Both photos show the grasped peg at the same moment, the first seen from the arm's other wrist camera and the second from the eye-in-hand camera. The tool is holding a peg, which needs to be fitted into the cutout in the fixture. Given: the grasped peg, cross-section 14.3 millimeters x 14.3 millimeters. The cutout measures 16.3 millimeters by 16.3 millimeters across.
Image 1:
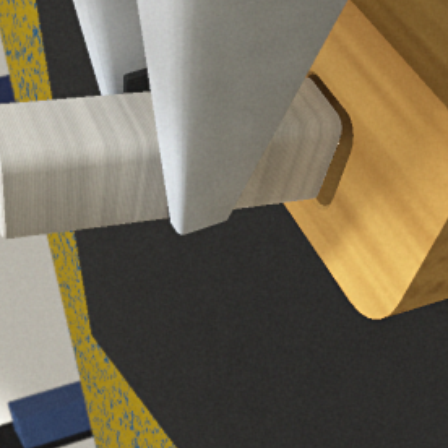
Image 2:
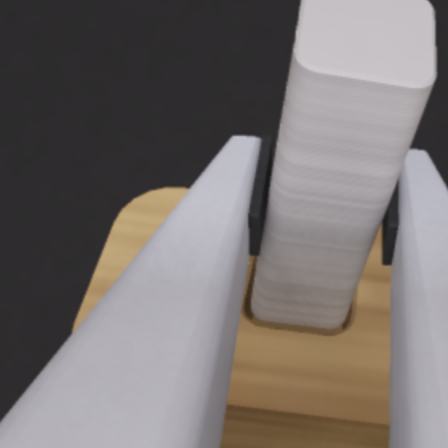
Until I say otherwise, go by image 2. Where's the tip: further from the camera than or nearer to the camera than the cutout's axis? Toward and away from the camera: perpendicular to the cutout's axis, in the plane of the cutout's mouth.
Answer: nearer
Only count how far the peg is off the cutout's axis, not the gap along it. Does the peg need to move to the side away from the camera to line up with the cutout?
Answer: Yes
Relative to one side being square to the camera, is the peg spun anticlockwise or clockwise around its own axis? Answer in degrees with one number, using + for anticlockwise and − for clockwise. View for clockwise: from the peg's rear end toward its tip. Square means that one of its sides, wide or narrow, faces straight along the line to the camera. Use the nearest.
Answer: 7.8
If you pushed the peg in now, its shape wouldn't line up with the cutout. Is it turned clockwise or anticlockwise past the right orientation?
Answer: It's turned anticlockwise past it.
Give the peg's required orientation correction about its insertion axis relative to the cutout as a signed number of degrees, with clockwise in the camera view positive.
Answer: 2.8°
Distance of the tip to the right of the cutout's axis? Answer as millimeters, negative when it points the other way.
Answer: 0
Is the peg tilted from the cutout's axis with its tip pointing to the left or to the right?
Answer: left
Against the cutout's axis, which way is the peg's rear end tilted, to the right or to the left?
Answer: right
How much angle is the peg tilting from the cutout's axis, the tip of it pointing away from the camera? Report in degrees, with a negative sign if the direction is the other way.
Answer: 4.6
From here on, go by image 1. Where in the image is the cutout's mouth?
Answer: (315, 143)
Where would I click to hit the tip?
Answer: (311, 139)
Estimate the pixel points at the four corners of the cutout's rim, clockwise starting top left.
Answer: (305, 65), (356, 129), (324, 215), (281, 154)
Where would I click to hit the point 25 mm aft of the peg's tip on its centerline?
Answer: (170, 155)
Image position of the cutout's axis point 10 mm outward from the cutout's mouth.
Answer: (261, 156)
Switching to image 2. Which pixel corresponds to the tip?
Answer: (301, 282)
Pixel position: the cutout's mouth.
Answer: (302, 281)
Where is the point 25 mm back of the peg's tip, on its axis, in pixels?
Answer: (326, 188)
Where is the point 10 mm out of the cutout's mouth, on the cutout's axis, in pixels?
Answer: (307, 242)
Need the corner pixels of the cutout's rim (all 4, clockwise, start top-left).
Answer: (259, 232), (358, 246), (349, 335), (239, 320)
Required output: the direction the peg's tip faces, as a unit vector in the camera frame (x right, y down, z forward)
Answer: [-0.20, 0.65, 0.74]
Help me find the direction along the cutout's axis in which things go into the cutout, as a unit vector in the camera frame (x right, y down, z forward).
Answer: [-0.14, 0.71, 0.69]
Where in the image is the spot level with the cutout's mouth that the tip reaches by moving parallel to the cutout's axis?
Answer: (300, 286)
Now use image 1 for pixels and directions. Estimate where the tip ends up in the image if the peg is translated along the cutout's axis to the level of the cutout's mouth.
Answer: (317, 138)
